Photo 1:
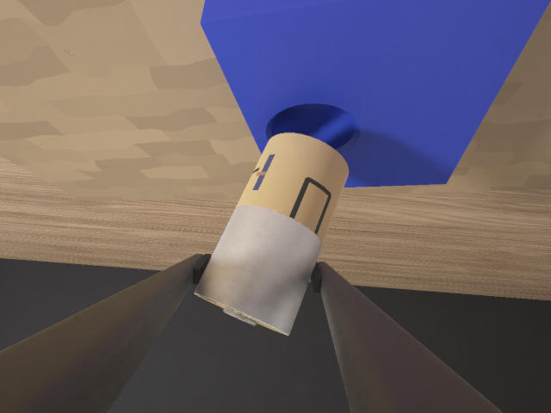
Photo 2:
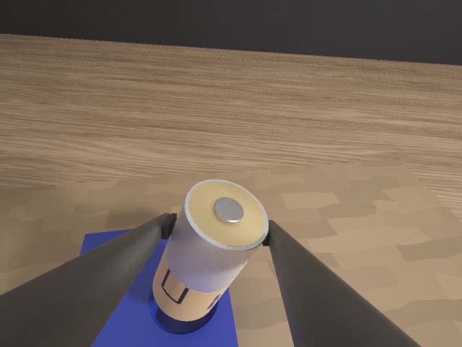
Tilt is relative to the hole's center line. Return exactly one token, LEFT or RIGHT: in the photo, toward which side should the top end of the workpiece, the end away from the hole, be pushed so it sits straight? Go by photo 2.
LEFT
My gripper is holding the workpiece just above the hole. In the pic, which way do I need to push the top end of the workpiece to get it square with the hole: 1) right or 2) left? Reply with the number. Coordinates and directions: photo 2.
2
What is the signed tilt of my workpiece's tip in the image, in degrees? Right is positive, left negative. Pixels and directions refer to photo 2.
-18°
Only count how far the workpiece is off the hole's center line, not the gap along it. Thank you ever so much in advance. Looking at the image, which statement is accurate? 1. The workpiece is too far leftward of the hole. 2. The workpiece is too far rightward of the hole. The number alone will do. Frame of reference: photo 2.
2
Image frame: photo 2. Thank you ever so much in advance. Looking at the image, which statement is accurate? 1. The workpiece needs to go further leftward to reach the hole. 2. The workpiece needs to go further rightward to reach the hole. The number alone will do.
1
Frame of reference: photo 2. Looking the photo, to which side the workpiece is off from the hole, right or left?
Right
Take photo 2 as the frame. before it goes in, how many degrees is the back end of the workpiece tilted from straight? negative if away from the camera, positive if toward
+5°
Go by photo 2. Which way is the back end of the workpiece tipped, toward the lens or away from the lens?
Toward the lens
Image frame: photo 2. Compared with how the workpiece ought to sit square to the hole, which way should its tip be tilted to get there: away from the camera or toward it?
Toward it
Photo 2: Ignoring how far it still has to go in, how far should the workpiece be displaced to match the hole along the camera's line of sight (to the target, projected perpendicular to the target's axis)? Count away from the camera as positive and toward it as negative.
+1 mm
